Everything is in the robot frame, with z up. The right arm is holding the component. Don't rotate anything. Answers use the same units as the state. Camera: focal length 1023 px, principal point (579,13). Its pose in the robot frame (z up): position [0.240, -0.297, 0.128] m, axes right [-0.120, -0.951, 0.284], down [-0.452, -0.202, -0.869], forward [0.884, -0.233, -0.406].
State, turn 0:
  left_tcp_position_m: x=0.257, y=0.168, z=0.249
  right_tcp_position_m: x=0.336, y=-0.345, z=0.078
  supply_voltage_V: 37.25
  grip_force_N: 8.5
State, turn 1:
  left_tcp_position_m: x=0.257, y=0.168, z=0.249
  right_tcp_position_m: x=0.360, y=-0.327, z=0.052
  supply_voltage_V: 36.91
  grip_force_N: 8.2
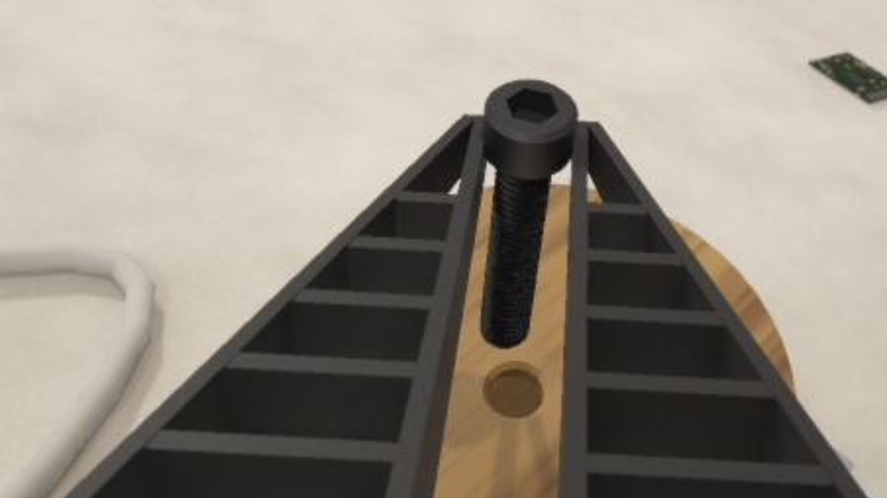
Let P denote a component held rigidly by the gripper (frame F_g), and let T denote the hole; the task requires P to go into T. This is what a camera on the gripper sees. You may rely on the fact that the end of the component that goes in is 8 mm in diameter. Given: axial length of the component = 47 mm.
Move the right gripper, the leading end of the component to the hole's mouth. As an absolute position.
x=0.363, y=-0.333, z=0.036

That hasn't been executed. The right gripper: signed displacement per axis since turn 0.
x=0.024, y=0.018, z=-0.026

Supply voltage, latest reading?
36.91 V

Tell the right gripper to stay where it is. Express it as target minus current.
x=0.000, y=0.000, z=0.000
